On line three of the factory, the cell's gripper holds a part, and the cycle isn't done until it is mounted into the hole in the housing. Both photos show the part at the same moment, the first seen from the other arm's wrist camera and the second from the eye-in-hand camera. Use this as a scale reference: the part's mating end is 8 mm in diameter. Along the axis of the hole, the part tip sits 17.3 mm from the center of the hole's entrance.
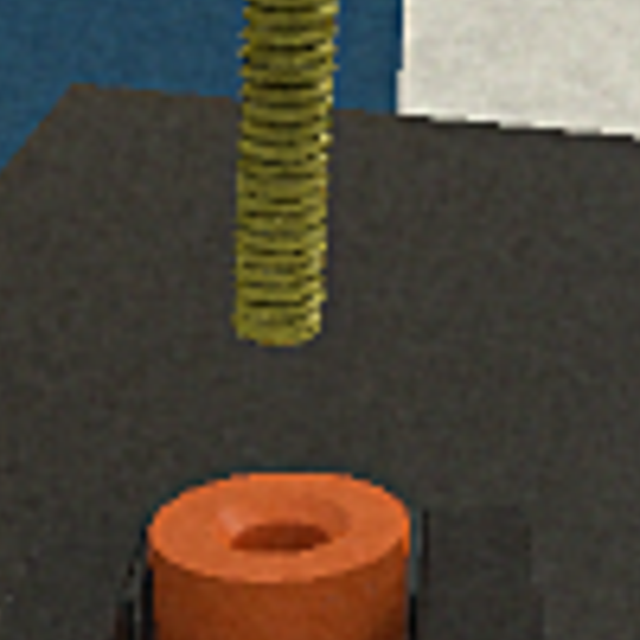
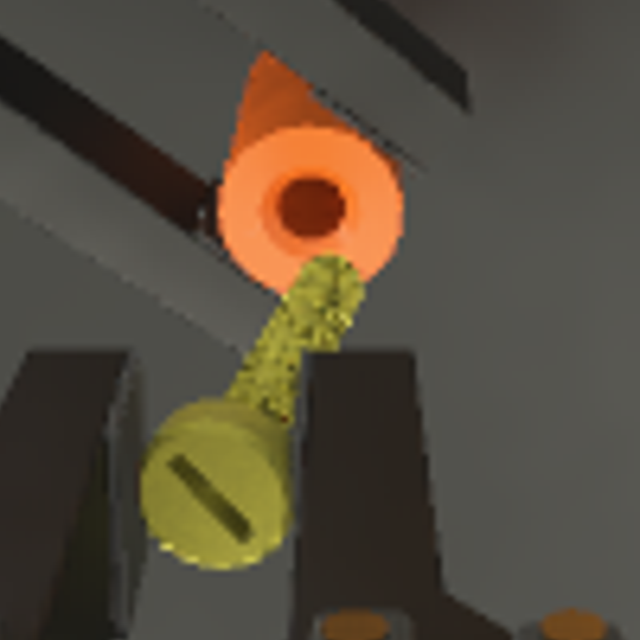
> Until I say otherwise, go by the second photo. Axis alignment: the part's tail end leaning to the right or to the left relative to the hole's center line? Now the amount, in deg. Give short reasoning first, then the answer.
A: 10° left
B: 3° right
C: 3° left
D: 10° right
Tip at [331, 283]
50 mm back along its center line: [226, 472]
If it were straight, that would be at [315, 485]
The difference has a component of 89.6 px to the left
At about 10.6 px/mm, that's 89.6 / 10.6 = 8.5 mm
Its tail end leans asin(8.5 / 50) = 10° that way, so its tip points to the right
Final answer: A

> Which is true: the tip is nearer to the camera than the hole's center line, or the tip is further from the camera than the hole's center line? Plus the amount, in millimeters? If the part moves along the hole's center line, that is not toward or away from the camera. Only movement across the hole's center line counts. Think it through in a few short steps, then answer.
The second photo: tip at [331, 283], hole at [310, 212]
The first photo: tip at [276, 326], hole at [279, 523]
Let g be the gap along the axis, d the offset away from the second photo's camera, and s the offset to the right in the second photo
s ≈ 3.4 mm
In the second photo it looks 8.0 mm out along the axis: 0.35 g + 0.94 d - 0.02 s = 8.0
In the first photo it looks 17.3 mm out along the axis: 0.91 g + 0.19 d + 0.37 s = 17.3
Solving: g = 17.2 mm, d = 2.2 mm
Final answer: further, 2.2 mm

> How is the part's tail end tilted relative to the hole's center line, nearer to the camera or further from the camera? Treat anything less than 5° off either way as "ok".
ok
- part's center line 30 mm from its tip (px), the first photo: [290, 2]
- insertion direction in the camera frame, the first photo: [0.00, 0.95, 0.31]
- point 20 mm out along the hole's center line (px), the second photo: [303, 273]
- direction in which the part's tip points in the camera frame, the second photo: [0.13, -0.32, 0.94]
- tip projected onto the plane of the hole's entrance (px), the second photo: [335, 230]
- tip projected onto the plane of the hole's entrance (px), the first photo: [282, 505]
